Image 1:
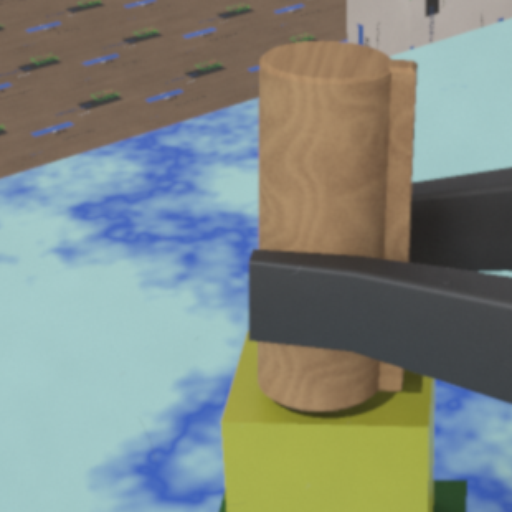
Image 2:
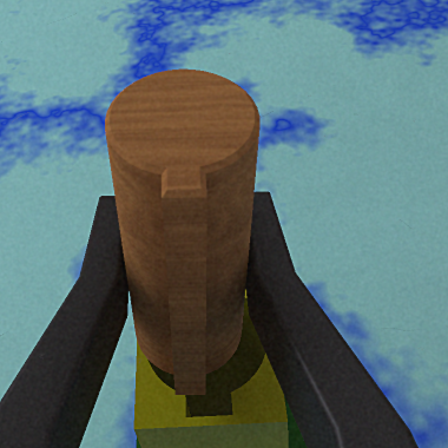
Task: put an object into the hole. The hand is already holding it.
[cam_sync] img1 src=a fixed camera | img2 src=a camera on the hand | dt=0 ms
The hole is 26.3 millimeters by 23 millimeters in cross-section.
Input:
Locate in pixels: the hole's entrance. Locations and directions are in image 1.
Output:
(333, 376)

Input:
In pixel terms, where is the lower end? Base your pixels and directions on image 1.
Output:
(320, 381)

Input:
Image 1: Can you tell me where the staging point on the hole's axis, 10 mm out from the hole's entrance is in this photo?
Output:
(332, 325)

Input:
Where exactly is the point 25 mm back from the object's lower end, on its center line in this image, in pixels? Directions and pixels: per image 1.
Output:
(323, 241)

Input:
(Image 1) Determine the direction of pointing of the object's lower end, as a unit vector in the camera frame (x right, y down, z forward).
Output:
[-0.07, 0.93, 0.35]

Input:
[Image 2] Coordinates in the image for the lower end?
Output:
(188, 326)

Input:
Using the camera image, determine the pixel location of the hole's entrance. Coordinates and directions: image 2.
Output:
(205, 337)

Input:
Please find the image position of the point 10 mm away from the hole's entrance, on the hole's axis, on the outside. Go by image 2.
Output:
(200, 308)

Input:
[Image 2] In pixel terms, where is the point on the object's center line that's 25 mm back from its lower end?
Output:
(185, 249)

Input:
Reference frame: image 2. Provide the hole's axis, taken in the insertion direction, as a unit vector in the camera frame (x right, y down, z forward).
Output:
[0.15, 0.73, 0.66]

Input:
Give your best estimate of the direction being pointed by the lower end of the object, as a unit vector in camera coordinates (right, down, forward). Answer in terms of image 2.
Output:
[0.05, 0.72, 0.70]

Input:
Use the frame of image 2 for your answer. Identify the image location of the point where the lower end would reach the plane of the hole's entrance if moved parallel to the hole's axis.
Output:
(188, 329)

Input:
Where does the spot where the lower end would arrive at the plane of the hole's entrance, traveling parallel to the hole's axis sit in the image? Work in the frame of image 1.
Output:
(320, 387)

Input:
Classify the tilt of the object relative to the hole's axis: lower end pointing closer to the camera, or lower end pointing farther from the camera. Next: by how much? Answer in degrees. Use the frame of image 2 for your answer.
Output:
3° farther

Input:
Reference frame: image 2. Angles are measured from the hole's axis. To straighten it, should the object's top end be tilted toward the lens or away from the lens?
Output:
Away from the lens, 3 degrees.

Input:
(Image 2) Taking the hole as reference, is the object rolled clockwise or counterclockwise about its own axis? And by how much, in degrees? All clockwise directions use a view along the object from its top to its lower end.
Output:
0°

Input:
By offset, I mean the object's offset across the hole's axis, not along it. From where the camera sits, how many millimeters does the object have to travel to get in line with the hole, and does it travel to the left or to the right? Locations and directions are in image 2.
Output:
2.8 mm, to the right

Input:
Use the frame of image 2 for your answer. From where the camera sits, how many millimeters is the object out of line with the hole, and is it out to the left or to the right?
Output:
2.8 mm, to the left

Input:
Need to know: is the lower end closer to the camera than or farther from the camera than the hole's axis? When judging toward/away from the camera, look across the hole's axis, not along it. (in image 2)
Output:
Farther

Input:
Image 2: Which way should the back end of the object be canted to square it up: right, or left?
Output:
It should be canted left.

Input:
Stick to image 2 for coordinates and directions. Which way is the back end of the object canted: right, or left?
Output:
It's canted right.

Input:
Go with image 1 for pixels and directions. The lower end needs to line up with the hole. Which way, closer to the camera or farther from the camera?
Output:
Farther

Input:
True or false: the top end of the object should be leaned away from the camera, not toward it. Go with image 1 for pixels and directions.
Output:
False

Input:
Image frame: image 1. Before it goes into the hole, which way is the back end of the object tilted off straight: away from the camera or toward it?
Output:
The back end is tilted 5° away from the camera.

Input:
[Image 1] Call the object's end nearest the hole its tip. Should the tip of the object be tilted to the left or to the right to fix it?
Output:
The tip should be tilted to the right.

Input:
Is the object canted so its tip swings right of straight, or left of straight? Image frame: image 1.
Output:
Left
